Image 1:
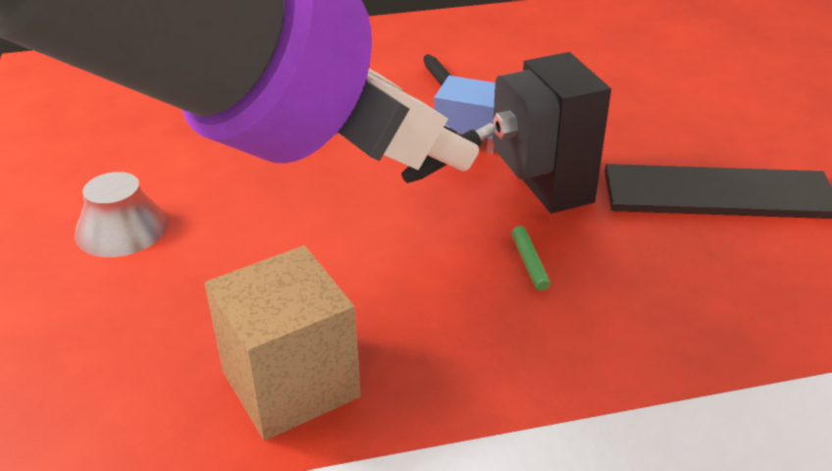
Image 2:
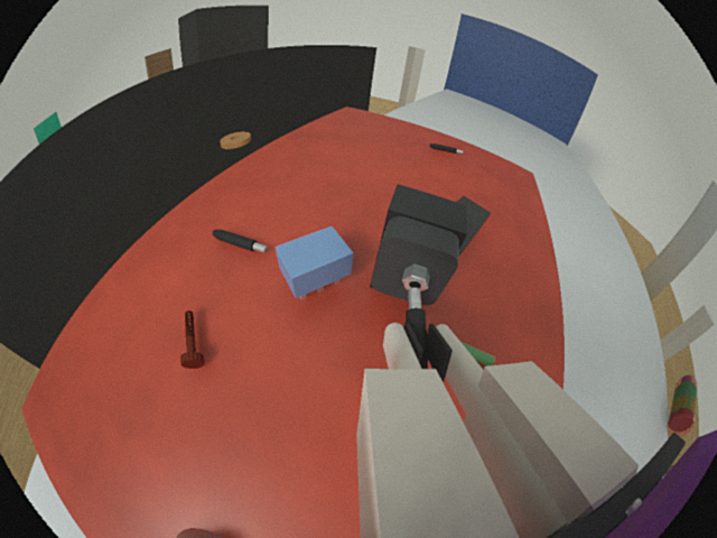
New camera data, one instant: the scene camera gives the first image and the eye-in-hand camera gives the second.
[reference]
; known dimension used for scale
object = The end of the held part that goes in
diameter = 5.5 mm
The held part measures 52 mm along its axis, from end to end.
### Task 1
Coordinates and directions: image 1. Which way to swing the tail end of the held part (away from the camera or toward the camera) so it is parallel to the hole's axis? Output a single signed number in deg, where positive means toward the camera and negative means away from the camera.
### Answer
-8

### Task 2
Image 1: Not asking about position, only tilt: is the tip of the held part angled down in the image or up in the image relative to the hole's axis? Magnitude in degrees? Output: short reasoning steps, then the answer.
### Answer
Tip at (493, 127)
50 mm back along its center line: (408, 175)
If it were straight, that would be at (393, 149)
The difference has a component of 29.2 px down in the image
At about 2.23 px/mm, that's 29.2 / 2.23 = 13.1 mm
Its tail end leans asin(13.1 / 50) = 15° that way, so its tip points up in the image
=> up, 15°

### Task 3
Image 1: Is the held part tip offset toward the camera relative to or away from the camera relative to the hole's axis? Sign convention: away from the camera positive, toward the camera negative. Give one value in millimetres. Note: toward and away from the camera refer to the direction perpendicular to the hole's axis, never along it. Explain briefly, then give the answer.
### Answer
Image 1: tip at (493, 127), hole at (498, 126)
Image 2: tip at (414, 289), hole at (414, 285)
Let g be the gap along the axis, d the offset away from image 1's camera, and s the offset downward in image 1
s ≈ 0.0 mm
In image 1 it looks 2.3 mm out along the axis: 0.92 g + 0.39 d = 2.3
In image 2 it looks 0.0 mm across the axis (right is positive): -0.91 d + 0.42 s = 0.0
Solving: g = 2.5 mm, d = 0.0 mm
=> 0.0
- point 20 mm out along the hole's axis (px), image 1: (458, 135)
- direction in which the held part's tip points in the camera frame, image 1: [0.80, -0.48, 0.37]
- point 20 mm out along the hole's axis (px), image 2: (407, 322)
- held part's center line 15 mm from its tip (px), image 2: (415, 320)
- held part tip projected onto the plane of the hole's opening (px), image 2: (414, 285)
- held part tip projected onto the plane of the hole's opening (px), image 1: (498, 126)

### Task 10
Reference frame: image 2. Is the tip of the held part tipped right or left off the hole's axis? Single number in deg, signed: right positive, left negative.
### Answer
-14
